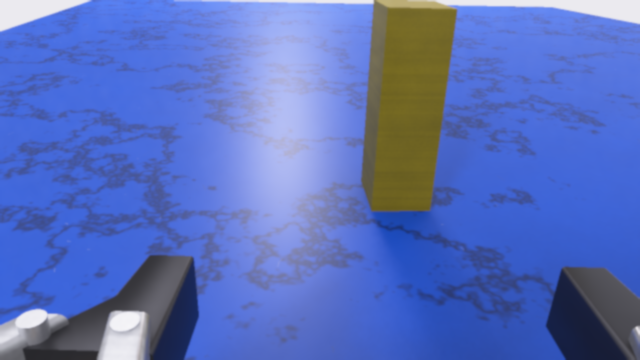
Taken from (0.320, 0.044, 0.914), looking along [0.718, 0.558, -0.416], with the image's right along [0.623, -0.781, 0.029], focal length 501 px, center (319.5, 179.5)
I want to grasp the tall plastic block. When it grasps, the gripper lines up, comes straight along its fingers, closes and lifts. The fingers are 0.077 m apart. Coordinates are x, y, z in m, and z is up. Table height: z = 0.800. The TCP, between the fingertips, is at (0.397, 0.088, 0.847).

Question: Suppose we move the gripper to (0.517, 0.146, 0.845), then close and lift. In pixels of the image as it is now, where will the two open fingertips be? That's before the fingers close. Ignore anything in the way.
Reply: (324, 116) and (494, 121)

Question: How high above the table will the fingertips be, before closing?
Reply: 0.045 m

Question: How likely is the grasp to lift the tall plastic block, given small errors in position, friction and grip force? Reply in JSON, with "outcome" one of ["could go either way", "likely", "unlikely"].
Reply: {"outcome": "could go either way"}

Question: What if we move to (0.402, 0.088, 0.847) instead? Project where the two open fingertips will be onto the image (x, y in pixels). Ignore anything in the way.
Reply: (212, 276) and (559, 286)

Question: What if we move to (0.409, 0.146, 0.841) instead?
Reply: (104, 209) and (359, 216)

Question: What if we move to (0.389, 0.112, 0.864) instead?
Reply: (86, 197) and (442, 208)

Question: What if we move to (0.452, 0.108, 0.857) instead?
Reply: (292, 152) and (542, 160)

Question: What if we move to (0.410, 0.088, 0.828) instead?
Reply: (243, 326) and (551, 334)
